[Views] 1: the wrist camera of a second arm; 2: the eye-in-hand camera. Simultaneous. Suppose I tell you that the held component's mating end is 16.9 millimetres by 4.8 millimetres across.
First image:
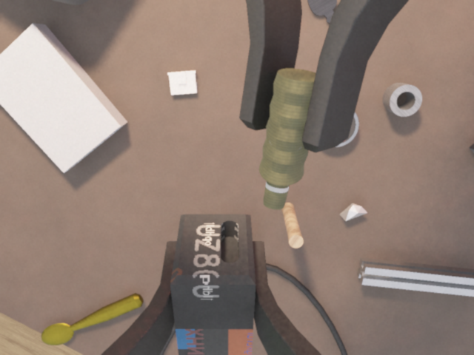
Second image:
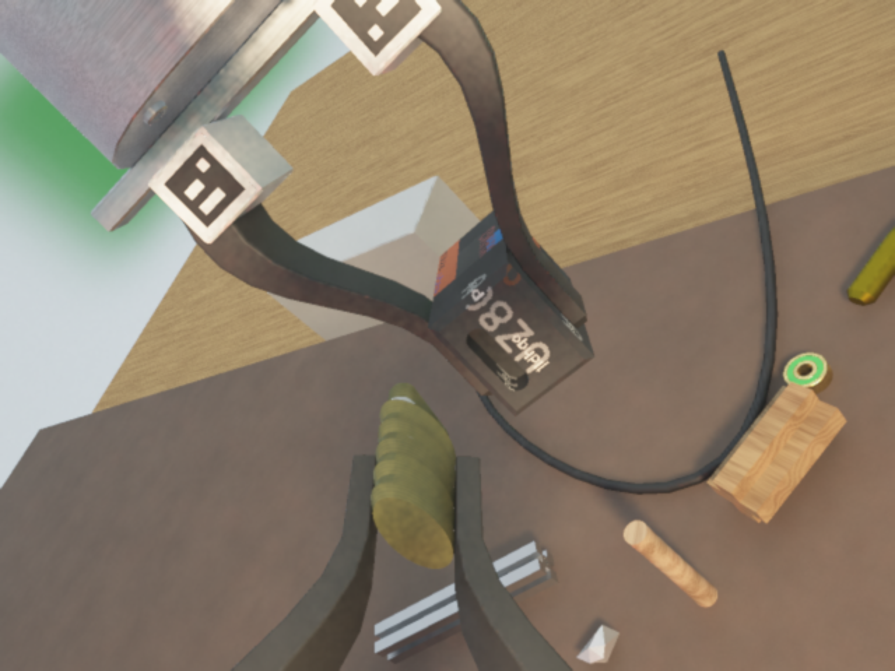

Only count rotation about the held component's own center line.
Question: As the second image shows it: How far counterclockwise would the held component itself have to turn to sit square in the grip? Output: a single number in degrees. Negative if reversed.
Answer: -30.0
